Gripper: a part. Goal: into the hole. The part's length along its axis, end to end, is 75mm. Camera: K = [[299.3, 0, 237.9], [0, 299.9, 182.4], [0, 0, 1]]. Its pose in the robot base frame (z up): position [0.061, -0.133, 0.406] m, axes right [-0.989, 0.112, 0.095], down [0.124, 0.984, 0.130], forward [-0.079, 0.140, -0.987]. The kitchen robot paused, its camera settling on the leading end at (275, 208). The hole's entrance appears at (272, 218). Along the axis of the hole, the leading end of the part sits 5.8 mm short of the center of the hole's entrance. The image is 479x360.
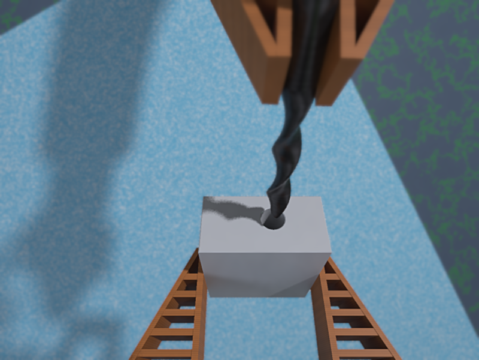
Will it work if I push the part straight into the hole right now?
Yes. It's lined up and straight, so slide it straight in.

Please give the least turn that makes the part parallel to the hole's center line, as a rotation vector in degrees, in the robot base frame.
[0, 0, 0]

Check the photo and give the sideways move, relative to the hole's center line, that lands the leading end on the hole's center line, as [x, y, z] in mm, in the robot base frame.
[0.2, -0.1, -0.1]

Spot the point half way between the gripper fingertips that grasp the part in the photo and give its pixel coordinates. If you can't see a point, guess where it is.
(304, 85)

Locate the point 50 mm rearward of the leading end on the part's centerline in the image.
(307, 34)

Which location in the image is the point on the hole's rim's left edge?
(260, 216)

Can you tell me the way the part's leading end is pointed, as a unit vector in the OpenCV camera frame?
[0.00, 0.60, 0.80]

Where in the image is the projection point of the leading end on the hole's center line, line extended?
(274, 208)

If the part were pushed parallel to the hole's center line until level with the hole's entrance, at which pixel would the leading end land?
(273, 218)

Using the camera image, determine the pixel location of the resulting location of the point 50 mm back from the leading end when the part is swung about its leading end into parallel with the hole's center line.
(307, 34)
